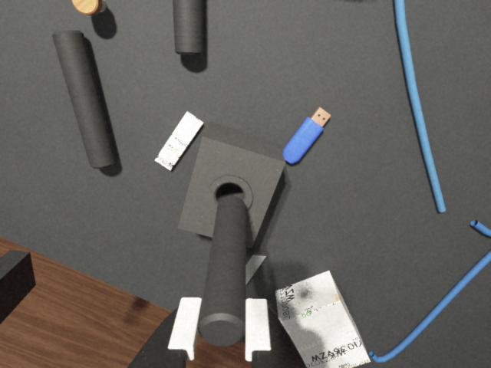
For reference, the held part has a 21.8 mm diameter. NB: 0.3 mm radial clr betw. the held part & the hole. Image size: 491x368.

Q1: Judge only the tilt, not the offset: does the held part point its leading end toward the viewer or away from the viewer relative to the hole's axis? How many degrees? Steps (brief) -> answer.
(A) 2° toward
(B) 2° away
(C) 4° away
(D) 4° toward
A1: If it were straight, the held part would be seen about 28° from end-on
It's seen about 32° from end-on
Its tail end leans 32 - 28 = 4° away from the viewer, so its leading end points toward the viewer
Answer: D
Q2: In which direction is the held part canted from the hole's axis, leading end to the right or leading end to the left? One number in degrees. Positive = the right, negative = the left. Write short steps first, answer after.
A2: Leading end at (231, 206)
50 mm back along its center line: (228, 249)
If it were straight, that would be at (227, 244)
The difference has a component of 0.9 px to the right
At about 1.63 px/mm, that's 0.9 / 1.63 = 0.6 mm
Its tail end leans asin(0.6 / 50) = 1° that way, so its leading end points to the left
Answer: -1
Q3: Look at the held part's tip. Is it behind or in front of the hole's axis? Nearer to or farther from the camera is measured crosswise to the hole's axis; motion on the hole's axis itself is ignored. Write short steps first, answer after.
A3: Leading end at (231, 206), hole at (229, 197)
Gap along the axis ≈ 6.7 mm
Pushed straight in, it lands at (232, 202)
Its miss has a component of 5.4 px away from the viewer
Scale that way ≈ 1.15 px/mm
Offset = 5.4 / 1.15 = 4.7 mm
Answer: behind
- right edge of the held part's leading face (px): (243, 207)
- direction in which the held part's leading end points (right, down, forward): [0.00, -0.46, 0.89]
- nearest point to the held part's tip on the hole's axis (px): (229, 201)
